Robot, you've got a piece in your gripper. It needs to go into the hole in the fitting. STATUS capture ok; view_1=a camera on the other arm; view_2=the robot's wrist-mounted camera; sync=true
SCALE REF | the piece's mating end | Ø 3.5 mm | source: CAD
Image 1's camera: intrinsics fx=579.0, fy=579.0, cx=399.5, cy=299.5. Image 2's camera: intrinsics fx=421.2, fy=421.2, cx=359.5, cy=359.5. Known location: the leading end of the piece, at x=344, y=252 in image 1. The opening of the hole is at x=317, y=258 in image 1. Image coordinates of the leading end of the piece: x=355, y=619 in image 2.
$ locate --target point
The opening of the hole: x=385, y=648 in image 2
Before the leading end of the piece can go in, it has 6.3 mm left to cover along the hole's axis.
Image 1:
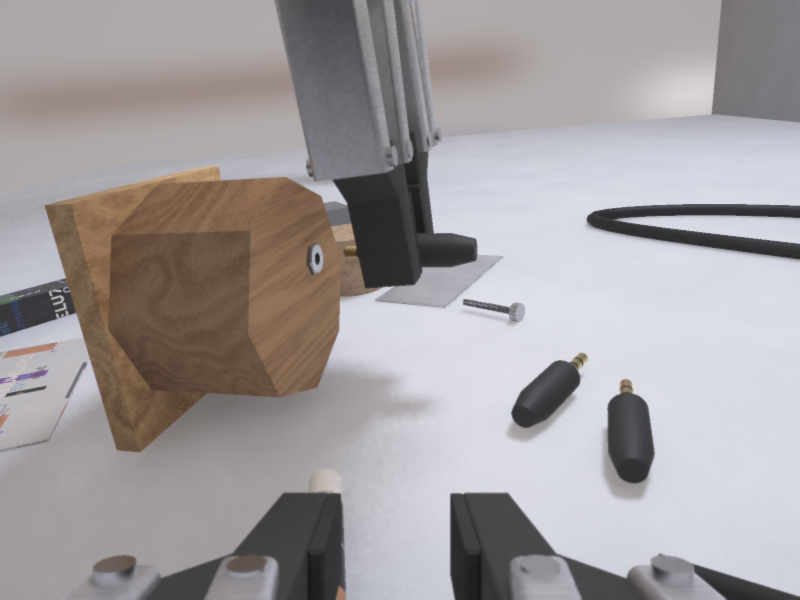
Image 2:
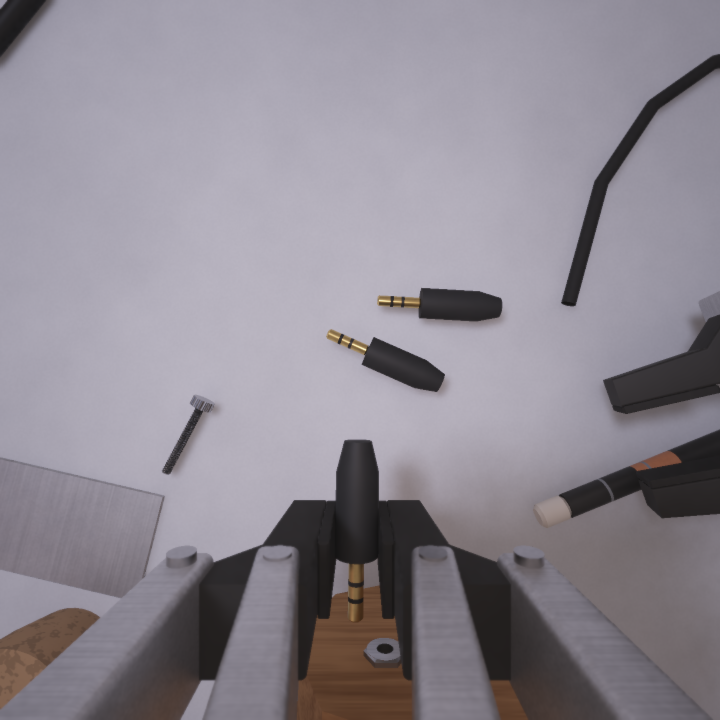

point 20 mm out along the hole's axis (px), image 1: x=382, y=257
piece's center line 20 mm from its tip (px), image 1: x=409, y=250
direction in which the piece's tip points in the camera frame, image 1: [-0.96, -0.01, 0.28]
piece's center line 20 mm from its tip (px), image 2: x=356, y=527
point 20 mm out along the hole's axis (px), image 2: x=384, y=556
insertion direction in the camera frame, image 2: [0.00, 1.00, -0.07]
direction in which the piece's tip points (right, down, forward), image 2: [-0.01, 1.00, -0.06]
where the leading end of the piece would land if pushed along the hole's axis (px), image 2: x=355, y=649
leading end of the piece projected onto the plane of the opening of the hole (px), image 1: x=325, y=252
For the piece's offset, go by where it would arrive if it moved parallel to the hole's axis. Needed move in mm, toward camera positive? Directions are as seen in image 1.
6.3 mm
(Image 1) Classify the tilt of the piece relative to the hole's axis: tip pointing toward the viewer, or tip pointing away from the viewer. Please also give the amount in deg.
1° away
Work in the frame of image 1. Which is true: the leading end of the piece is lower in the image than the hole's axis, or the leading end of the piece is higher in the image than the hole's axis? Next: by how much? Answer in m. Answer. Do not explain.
0.0018 m higher
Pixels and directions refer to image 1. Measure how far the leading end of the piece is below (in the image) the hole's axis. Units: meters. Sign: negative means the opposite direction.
-0.0018
